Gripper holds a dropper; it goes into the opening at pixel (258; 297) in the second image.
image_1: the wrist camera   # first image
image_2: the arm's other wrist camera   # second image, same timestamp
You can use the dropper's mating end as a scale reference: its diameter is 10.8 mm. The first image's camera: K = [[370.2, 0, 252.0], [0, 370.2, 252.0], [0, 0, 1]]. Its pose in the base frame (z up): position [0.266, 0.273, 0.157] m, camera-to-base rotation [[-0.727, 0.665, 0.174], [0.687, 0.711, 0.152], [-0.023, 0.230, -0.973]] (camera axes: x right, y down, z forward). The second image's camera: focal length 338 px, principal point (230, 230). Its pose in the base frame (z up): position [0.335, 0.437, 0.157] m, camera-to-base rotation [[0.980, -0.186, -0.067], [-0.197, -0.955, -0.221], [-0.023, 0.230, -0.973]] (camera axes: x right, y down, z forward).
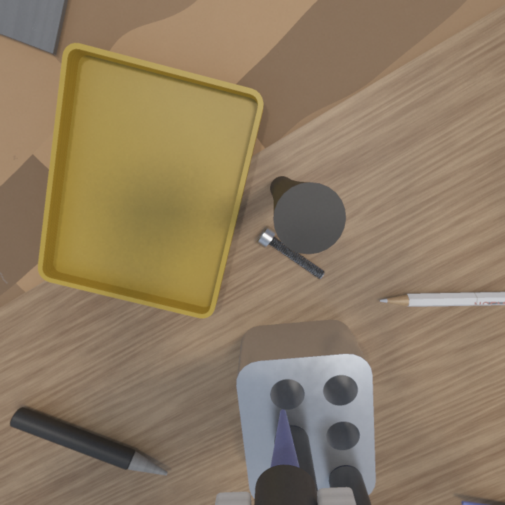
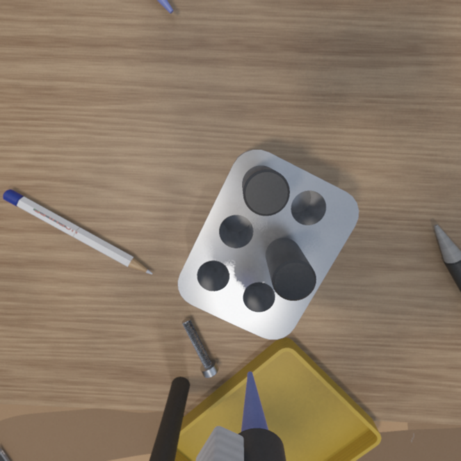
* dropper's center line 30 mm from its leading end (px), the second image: (255, 434)
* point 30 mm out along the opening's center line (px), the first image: (292, 438)
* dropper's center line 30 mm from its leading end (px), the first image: (285, 473)
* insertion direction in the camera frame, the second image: [0.02, -0.23, 0.97]
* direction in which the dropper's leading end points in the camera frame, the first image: [0.06, -0.21, 0.98]
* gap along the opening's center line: 37.3 mm
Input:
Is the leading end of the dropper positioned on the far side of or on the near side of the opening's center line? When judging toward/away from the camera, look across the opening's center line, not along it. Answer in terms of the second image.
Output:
far side
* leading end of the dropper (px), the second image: (250, 373)
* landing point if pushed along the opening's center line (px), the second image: (247, 328)
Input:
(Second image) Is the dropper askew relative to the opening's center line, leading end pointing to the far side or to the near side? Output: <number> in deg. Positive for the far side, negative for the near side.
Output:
-2.2
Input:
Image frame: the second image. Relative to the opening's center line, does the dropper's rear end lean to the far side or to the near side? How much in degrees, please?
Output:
far side, 2.2°
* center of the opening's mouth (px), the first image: (287, 394)
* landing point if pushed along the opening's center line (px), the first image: (278, 361)
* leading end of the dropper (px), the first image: (283, 411)
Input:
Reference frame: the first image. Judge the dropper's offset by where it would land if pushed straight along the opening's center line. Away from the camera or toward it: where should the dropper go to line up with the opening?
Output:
Away from it
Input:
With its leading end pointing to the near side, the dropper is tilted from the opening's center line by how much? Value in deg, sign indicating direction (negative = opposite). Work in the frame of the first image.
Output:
-1.4
